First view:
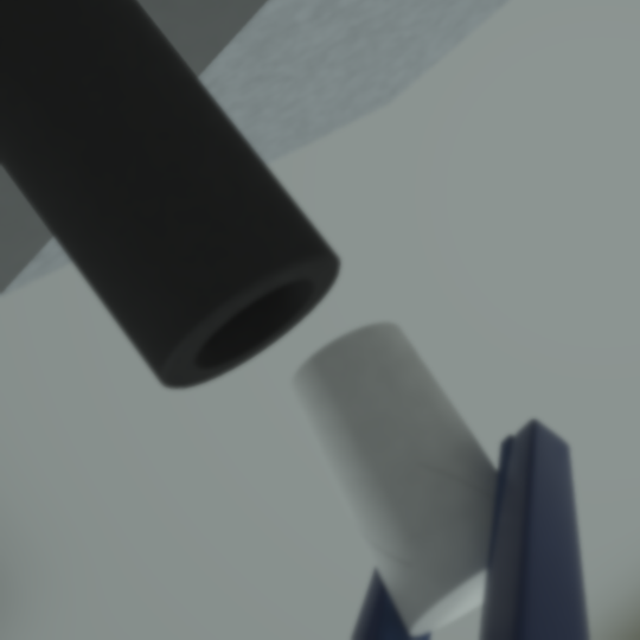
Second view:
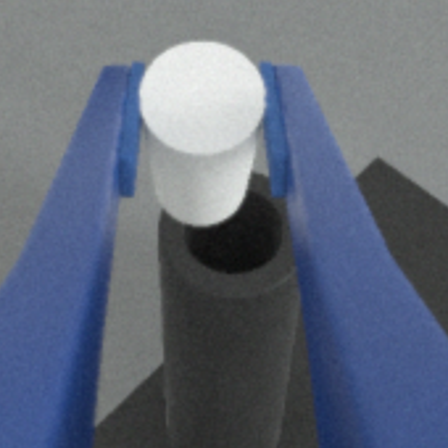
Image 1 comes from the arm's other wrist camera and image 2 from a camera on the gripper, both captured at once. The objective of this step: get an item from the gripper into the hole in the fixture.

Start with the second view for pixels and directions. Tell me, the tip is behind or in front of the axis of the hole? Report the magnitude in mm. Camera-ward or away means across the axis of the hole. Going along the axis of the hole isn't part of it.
behind, 1.7 mm
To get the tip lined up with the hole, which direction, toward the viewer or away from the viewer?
toward
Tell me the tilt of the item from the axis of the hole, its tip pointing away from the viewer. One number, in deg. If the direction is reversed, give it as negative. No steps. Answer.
12.1
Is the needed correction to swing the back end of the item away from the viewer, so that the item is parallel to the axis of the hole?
yes
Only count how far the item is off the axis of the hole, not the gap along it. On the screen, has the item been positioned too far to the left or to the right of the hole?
It has been positioned too far to the left.
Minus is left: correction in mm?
4.5 mm
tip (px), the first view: (347, 360)
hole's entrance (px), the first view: (256, 324)
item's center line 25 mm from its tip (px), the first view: (477, 586)
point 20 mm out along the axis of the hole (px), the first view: (379, 486)
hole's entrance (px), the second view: (233, 229)
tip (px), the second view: (200, 182)
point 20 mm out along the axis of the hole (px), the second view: (237, 142)
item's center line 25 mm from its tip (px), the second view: (202, 98)
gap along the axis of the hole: 8.6 mm
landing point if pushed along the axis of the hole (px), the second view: (200, 217)
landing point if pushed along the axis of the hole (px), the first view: (294, 292)
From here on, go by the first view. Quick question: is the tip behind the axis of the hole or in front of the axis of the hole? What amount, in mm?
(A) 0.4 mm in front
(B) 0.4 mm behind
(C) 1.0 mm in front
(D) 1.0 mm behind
C
